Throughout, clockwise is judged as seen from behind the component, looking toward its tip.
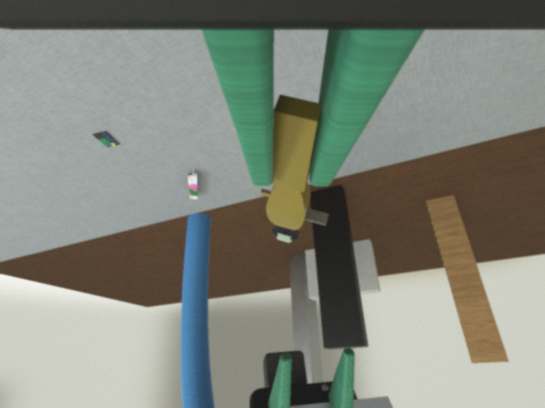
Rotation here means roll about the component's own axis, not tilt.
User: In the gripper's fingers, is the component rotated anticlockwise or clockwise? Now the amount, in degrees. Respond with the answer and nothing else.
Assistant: 17° clockwise
